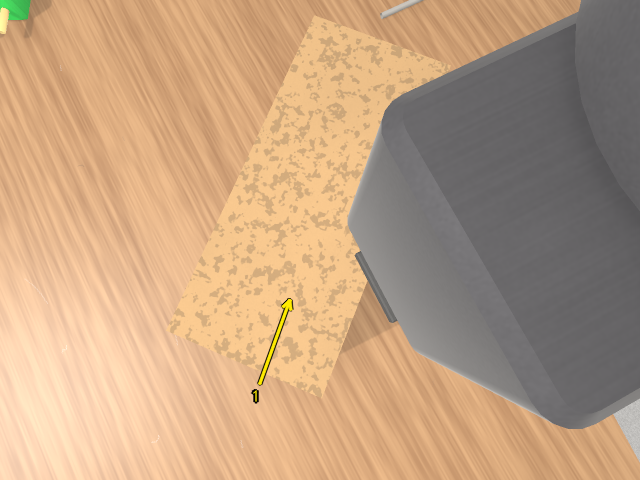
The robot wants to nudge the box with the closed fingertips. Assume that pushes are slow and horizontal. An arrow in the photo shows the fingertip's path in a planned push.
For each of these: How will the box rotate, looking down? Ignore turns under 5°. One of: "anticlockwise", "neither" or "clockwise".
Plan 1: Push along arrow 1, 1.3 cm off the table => neither
